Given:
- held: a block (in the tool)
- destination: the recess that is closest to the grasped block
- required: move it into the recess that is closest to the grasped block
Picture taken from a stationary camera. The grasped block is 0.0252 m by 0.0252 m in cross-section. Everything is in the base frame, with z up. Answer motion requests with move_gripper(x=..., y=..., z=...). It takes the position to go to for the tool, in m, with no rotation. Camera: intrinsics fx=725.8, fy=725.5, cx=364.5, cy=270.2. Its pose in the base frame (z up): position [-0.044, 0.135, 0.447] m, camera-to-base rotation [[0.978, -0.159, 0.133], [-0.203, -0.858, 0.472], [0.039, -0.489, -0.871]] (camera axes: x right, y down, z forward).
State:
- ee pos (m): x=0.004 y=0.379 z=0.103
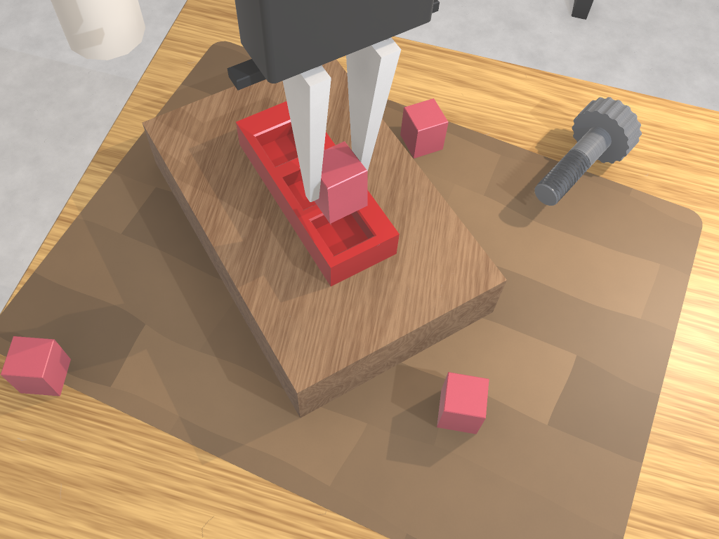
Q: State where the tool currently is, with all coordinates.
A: x=0.004 y=0.379 z=0.103
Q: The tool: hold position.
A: move_gripper(x=0.004, y=0.379, z=0.103)
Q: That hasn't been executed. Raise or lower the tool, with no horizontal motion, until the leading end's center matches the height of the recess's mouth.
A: move_gripper(x=0.004, y=0.379, z=0.080)
